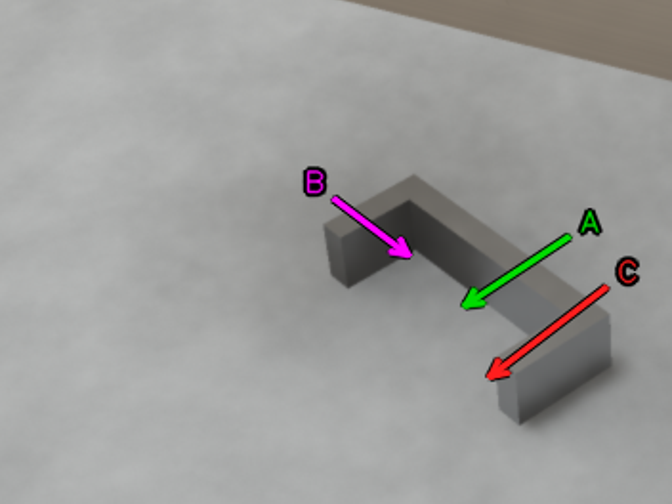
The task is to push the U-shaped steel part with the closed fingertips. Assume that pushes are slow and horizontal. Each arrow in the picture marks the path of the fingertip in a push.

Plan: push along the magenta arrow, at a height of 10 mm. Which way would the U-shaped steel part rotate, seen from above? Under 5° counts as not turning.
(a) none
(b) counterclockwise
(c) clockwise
a
